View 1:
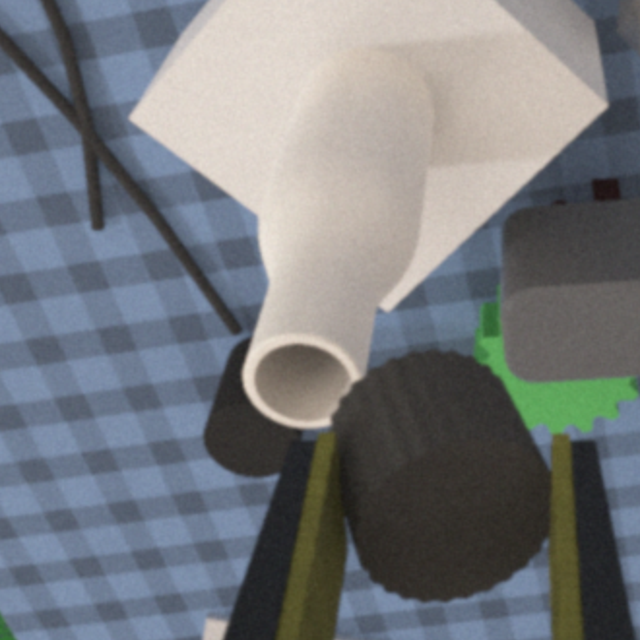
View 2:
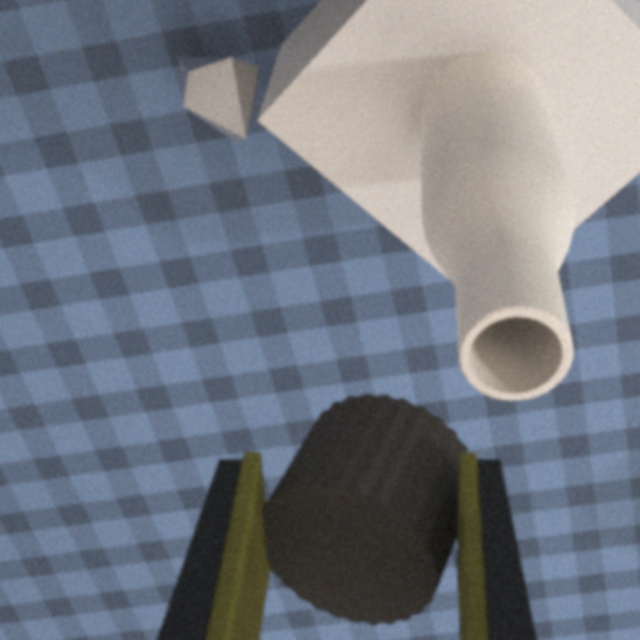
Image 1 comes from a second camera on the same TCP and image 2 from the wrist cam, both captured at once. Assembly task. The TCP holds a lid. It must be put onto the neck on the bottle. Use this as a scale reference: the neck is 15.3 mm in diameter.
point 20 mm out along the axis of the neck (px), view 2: [528, 452]
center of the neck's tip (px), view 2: [515, 356]
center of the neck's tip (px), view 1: [302, 383]
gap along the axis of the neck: 15.8 mm
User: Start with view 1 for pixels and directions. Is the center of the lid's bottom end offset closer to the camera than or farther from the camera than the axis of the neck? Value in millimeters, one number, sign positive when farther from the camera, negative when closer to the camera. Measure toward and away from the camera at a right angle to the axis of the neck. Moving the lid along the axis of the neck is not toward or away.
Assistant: -8.5
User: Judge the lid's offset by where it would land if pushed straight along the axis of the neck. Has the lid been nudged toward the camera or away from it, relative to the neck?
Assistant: Toward it
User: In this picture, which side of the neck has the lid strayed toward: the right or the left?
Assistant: It has strayed toward the right.
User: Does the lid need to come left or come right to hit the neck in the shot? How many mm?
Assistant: Left, 14.9 mm
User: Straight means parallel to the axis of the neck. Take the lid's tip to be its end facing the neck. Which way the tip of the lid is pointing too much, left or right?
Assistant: It points too much to the left.
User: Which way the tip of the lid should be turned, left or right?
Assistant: It should be turned to the right.
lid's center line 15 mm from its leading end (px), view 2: [350, 548]
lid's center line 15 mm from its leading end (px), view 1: [455, 514]
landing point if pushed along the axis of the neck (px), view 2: [394, 388]
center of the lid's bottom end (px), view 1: [421, 429]
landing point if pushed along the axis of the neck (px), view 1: [428, 349]
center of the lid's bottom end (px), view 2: [391, 463]
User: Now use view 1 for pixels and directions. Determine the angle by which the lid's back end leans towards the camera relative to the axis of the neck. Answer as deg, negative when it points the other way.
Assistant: 5.2
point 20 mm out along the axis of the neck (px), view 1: [277, 489]
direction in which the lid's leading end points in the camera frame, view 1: [-0.29, -0.52, 0.81]
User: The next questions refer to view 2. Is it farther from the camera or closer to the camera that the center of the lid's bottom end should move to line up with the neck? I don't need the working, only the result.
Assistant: closer
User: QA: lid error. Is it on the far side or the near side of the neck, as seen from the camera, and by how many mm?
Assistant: Far side, 4.4 mm
